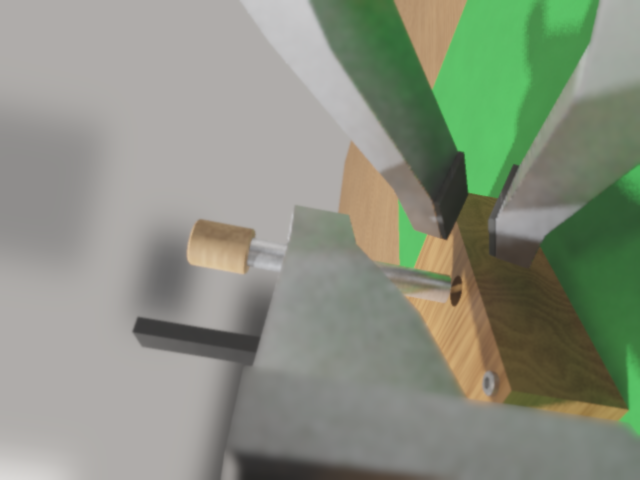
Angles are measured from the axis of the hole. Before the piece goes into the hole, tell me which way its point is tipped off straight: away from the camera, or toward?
Toward

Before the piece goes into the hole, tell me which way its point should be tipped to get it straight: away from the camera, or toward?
Away
